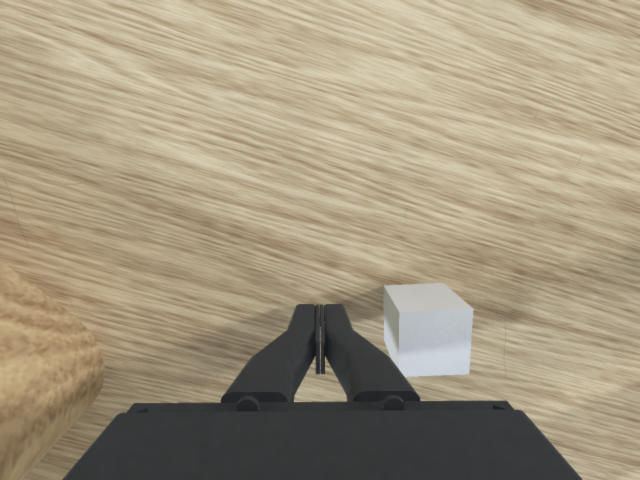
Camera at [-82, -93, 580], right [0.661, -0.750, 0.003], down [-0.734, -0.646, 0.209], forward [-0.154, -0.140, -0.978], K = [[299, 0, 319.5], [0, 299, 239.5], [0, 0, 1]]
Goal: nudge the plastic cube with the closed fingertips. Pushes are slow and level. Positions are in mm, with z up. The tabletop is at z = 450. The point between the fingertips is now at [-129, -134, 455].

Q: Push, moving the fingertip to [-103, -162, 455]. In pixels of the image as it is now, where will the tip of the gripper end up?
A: [402, 316]

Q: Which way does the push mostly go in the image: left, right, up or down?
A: right

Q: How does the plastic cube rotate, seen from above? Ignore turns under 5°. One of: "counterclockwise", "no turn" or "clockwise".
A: no turn

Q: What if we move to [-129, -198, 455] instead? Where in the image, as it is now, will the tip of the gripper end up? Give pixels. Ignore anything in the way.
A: [417, 397]

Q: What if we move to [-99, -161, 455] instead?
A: [408, 307]
